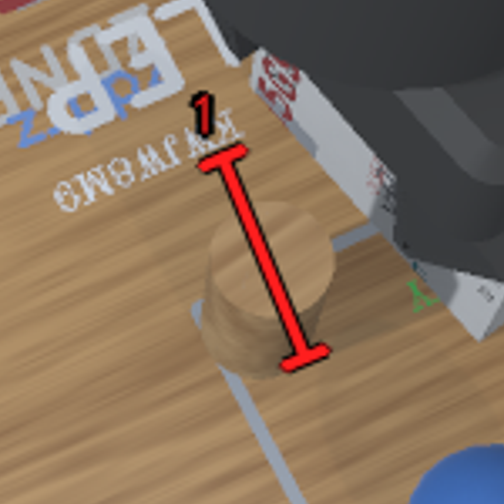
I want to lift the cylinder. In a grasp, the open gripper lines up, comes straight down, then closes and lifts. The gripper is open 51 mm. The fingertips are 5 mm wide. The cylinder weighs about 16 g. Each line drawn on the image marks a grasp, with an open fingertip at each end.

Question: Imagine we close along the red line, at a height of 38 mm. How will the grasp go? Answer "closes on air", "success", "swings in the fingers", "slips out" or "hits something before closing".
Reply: success
